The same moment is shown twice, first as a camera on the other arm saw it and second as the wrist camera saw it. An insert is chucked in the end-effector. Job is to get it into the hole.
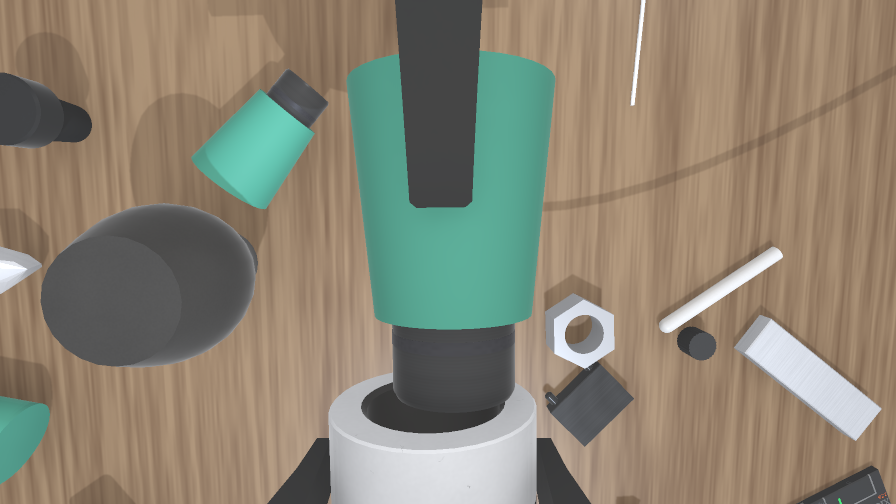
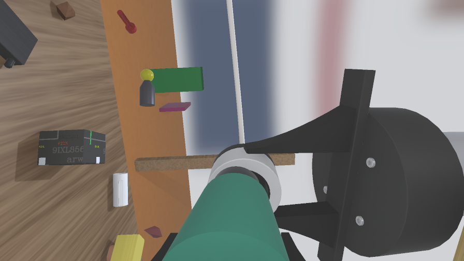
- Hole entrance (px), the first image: x=433, y=400
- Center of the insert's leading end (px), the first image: x=454, y=390
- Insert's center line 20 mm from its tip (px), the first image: x=453, y=288
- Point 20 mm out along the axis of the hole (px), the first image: x=431, y=294
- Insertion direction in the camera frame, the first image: [0.01, 1.00, 0.07]
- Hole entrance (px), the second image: x=243, y=193
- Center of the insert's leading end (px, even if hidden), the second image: x=236, y=187
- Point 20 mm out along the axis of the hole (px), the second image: x=243, y=218
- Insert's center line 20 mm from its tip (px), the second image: x=234, y=210
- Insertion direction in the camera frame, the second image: [0.02, -0.26, 0.96]
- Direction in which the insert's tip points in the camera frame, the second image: [0.05, -0.26, 0.96]
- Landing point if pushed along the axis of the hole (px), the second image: x=236, y=186
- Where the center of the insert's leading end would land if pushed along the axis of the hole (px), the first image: x=454, y=392

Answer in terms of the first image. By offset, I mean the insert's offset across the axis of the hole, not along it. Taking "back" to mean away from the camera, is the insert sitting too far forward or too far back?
too far back

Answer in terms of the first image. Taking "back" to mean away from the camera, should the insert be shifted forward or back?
forward

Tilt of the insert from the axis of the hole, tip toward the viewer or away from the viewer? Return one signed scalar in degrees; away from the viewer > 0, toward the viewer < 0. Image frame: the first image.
-2

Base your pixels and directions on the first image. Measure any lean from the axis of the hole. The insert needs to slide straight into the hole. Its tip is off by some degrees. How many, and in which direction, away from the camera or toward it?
2 degrees, toward the camera.
